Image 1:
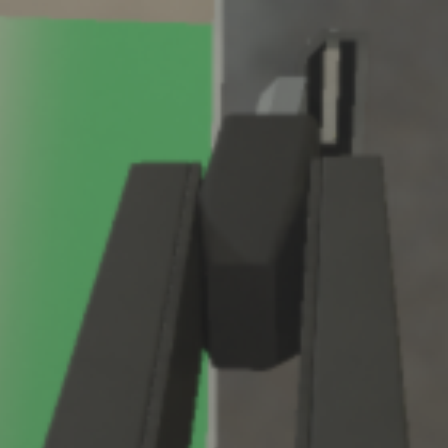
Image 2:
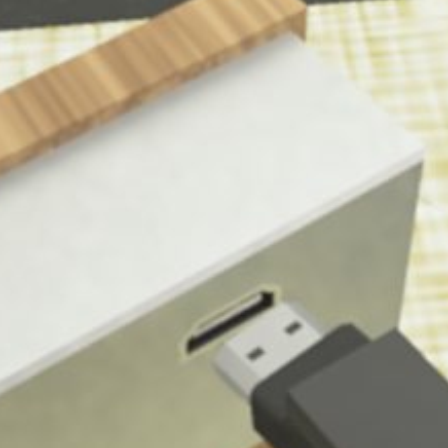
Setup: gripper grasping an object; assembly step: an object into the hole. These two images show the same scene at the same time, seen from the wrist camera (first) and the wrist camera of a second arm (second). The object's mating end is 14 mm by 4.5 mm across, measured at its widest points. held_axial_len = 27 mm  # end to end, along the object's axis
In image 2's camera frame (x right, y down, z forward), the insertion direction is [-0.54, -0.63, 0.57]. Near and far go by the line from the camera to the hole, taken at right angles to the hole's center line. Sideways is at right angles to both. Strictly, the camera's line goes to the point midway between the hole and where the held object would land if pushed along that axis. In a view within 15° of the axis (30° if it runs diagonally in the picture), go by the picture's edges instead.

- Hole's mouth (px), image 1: (329, 101)
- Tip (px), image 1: (284, 139)
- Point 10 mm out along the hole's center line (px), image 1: (324, 159)
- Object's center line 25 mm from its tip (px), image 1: (246, 298)
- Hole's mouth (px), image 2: (230, 319)
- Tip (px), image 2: (254, 331)
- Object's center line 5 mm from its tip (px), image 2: (279, 355)
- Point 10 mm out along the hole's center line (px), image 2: (275, 368)
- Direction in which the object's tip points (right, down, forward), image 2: [-0.58, -0.57, 0.59]
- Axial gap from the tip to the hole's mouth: 6 mm
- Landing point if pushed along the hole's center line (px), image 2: (226, 302)
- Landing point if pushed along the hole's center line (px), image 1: (289, 104)
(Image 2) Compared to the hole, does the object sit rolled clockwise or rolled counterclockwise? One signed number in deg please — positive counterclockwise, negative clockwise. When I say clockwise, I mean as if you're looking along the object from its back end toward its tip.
3
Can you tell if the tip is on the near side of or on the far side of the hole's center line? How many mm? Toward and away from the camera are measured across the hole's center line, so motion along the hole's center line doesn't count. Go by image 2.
Near side, 4 mm
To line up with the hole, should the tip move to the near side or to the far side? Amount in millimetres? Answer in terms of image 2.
Far side, 4 mm
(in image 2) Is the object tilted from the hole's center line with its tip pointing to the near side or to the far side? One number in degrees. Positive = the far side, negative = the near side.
1
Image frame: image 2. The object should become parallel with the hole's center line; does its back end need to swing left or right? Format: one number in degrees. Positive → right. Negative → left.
-4
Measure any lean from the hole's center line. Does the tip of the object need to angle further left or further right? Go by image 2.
Further right
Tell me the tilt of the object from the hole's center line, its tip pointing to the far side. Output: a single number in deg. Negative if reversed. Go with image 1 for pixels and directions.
3
